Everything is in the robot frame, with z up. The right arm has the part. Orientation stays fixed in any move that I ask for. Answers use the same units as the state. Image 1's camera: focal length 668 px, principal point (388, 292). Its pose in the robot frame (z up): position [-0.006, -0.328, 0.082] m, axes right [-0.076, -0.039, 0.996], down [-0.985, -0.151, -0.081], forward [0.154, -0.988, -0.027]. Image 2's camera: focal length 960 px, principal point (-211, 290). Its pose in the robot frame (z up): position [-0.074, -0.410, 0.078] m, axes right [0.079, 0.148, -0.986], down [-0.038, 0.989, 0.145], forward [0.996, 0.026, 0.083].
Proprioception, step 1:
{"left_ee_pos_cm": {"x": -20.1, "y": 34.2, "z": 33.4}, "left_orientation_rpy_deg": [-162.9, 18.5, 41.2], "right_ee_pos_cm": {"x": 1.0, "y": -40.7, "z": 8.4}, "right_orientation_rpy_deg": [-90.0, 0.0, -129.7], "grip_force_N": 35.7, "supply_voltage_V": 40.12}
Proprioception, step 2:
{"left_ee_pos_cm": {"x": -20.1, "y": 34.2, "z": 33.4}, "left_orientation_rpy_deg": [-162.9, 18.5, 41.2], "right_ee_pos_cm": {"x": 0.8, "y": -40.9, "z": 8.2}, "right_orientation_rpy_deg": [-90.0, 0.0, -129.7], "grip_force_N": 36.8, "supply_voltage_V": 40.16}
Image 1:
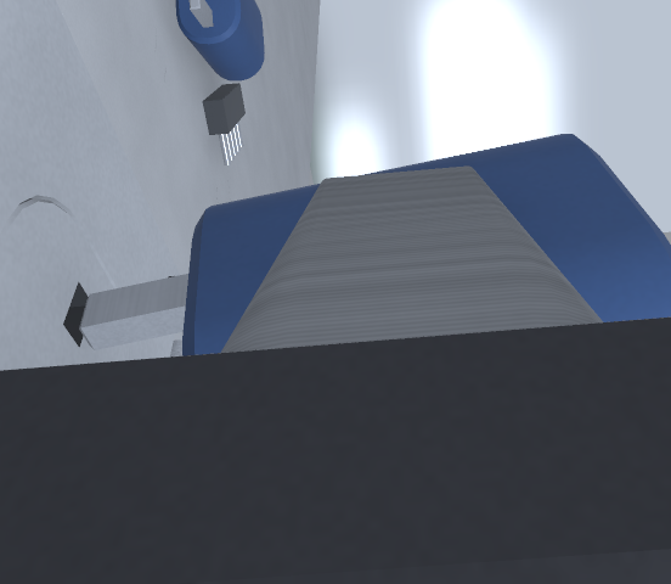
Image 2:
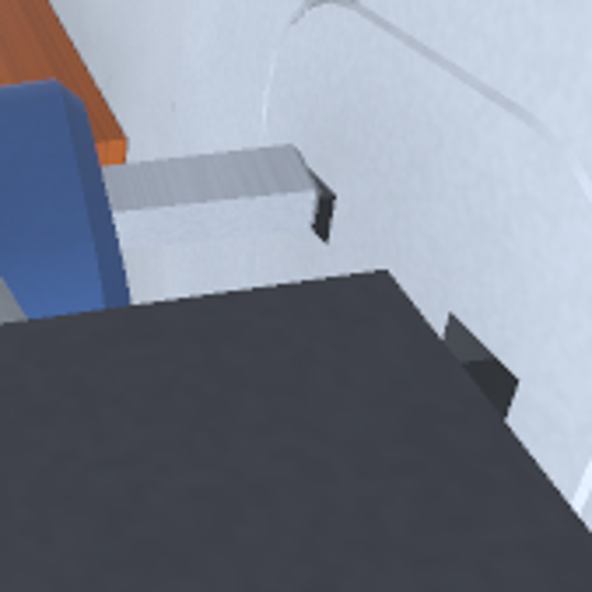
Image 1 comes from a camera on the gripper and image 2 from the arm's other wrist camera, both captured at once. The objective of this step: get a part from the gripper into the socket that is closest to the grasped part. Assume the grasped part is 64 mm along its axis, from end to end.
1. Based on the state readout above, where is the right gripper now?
{"x": 0.8, "y": -40.9, "z": 8.2}
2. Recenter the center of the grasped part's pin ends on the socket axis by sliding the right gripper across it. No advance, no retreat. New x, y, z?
{"x": 0.8, "y": -40.9, "z": 8.2}
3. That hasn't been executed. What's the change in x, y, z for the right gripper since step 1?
{"x": -0.2, "y": -0.2, "z": -0.2}
